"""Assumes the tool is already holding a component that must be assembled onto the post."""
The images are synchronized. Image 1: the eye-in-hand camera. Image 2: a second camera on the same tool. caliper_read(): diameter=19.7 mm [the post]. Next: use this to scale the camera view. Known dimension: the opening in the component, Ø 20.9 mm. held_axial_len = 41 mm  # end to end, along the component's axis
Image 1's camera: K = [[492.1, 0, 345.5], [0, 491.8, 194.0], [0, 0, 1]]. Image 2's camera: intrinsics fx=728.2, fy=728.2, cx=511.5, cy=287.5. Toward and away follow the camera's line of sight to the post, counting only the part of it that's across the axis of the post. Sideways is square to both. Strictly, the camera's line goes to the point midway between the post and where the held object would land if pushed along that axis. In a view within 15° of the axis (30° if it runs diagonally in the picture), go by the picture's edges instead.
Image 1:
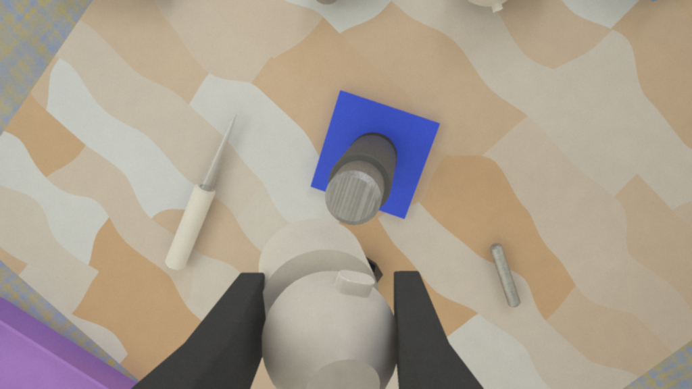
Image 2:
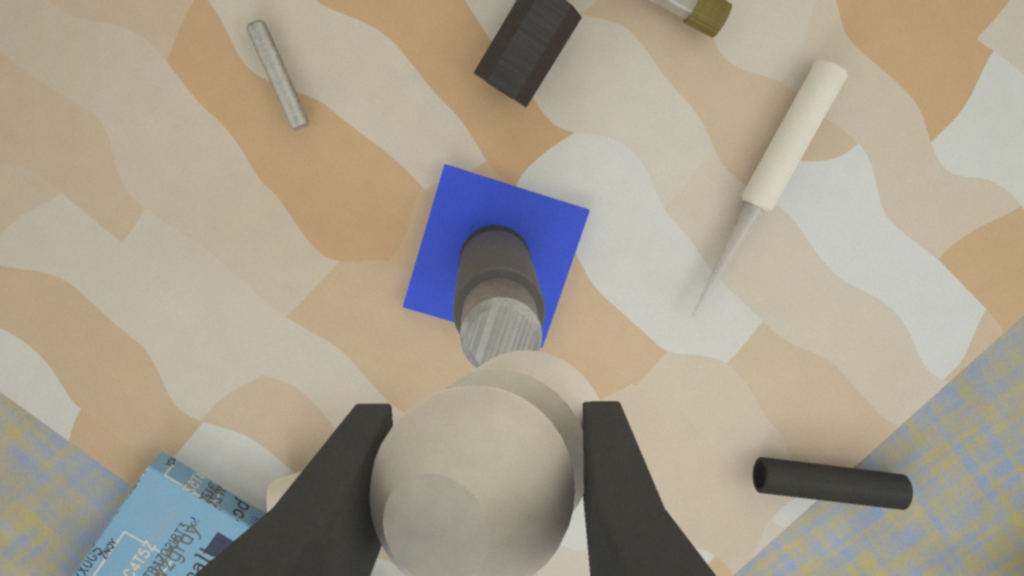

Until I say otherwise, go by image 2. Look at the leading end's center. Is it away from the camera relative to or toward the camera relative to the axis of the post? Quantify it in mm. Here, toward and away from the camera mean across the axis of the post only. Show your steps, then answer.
Image 2: leading end at (530, 425), post at (501, 339)
Image 1: leading end at (311, 265), post at (352, 199)
Let g be the gap along the axis, d the offset away from image 2's camera, and s the offset to the right in image 2
s ≈ 3.7 mm
In image 2 it looks 14.5 mm out along the axis: 0.32 g + 0.95 d - 0.03 s = 14.5
In image 1 it looks 18.6 mm out along the axis: 0.28 g - 0.83 d + 0.49 s = 18.6
Solving: g = 52.8 mm, d = -2.4 mm
=> toward, 2.4 mm
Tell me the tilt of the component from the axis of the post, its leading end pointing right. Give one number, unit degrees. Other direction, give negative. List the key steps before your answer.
Leading end at (530, 425)
30 mm back along its center line: (468, 492)
If it were straight, that would be at (545, 529)
The difference has a component of 72.1 px left
At about 7.98 px/mm, that's 72.1 / 7.98 = 9.0 mm
Its tail end leans asin(9.0 / 30) = 17° that way, so its leading end points right
=> 17
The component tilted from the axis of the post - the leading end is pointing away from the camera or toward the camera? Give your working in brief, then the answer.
Leading end at (530, 425)
30 mm back along its center line: (468, 492)
If it were straight, that would be at (545, 529)
The difference has a component of 37.5 px toward the camera
At about 7.11 px/mm, that's 37.5 / 7.11 = 5.3 mm
Its tail end leans asin(5.3 / 30) = 10° that way, so its leading end points away from the camera
=> away
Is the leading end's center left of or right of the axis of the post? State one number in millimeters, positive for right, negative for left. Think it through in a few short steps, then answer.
Leading end at (530, 425), post at (501, 339)
Gap along the axis ≈ 53.0 mm
Pushed straight on, it lands at (515, 328)
Its miss has a component of 15.5 px right
Scale that way ≈ 4.24 px/mm
Offset = 15.5 / 4.24 = 3.7 mm
=> 3.7
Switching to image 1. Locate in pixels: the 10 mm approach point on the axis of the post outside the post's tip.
(348, 207)
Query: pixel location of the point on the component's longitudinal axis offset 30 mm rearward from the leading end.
(332, 346)
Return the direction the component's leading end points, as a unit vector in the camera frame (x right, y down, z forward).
[-0.19, -0.38, 0.91]
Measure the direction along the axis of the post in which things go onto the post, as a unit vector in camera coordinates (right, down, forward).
[0.13, -0.24, 0.96]
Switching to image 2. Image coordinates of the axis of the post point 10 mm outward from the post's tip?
(502, 353)
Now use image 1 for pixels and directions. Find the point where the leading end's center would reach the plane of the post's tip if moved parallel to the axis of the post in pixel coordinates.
(342, 207)
